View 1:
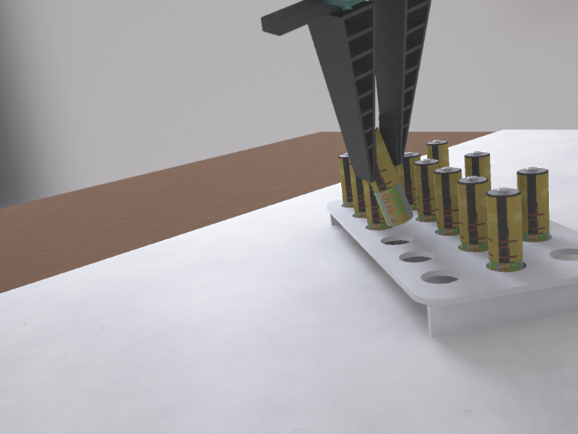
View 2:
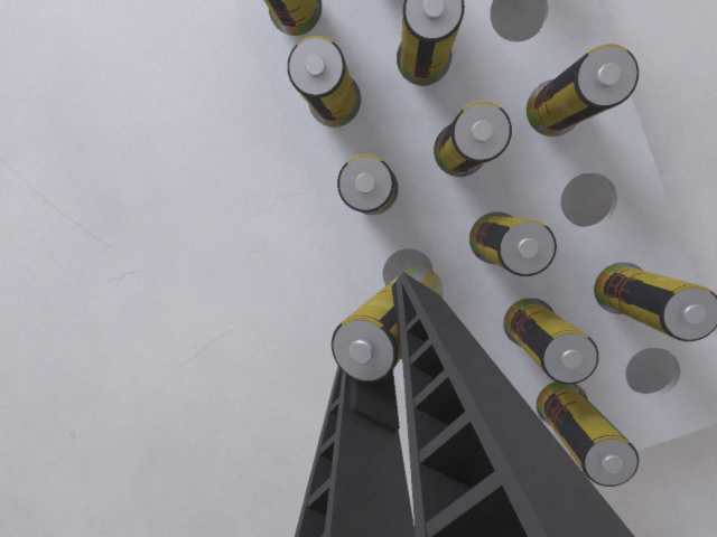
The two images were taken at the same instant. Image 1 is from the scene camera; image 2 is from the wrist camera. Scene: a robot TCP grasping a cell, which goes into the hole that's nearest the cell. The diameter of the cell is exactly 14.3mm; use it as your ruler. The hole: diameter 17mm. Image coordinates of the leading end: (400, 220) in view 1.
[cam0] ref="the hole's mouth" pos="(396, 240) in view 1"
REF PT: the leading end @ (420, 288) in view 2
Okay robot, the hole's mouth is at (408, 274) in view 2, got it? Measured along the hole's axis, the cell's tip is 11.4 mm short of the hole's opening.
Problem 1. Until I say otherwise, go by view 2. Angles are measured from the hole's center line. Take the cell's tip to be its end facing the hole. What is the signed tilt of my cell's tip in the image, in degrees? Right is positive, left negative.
16°
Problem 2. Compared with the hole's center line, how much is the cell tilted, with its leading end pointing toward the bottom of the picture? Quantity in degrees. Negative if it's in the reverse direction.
-4
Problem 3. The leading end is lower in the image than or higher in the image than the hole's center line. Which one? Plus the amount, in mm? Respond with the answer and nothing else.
3 mm lower
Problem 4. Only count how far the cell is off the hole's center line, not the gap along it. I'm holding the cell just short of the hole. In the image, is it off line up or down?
down
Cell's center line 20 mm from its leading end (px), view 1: (386, 186)
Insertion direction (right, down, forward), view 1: [0.12, 0.96, 0.25]
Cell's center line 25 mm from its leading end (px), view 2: (397, 313)
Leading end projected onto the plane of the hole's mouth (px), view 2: (418, 282)
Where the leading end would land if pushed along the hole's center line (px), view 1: (402, 241)
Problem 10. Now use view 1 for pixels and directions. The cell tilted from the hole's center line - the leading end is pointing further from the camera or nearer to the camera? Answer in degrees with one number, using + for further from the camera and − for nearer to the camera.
3
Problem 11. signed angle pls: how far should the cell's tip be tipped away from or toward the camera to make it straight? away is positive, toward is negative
-3°
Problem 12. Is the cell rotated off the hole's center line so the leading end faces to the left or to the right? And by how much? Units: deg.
17° right
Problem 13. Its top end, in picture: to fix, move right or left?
right
